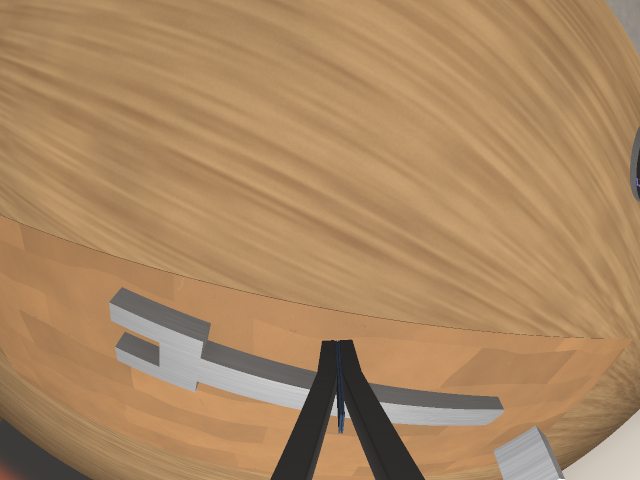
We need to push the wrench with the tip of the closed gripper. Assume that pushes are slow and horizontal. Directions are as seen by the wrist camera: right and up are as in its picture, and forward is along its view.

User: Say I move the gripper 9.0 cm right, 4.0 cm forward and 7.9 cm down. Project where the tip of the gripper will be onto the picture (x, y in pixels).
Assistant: (458, 421)

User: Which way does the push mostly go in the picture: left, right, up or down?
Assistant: right

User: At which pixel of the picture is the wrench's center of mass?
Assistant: (324, 394)

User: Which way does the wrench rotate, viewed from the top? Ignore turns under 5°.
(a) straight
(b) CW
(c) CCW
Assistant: b
